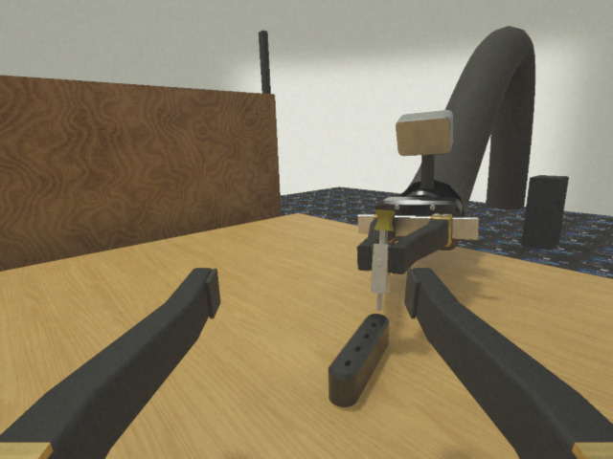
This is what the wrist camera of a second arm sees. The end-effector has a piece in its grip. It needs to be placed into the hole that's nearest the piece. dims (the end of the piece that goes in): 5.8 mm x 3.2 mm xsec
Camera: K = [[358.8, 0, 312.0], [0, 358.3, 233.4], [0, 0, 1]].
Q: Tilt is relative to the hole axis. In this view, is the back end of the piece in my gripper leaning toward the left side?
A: No
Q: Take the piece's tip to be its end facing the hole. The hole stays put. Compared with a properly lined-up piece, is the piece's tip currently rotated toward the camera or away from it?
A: The tip is rotated 17° toward the camera.
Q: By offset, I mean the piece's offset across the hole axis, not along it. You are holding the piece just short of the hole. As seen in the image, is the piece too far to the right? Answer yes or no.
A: Yes
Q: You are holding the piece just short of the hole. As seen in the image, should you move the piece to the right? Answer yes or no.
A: No
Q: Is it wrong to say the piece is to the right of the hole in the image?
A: No
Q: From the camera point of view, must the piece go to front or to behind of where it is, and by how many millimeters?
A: To front, 2.6 mm
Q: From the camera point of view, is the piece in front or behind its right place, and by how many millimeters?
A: Behind, 2.6 mm
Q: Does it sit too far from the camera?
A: Yes.
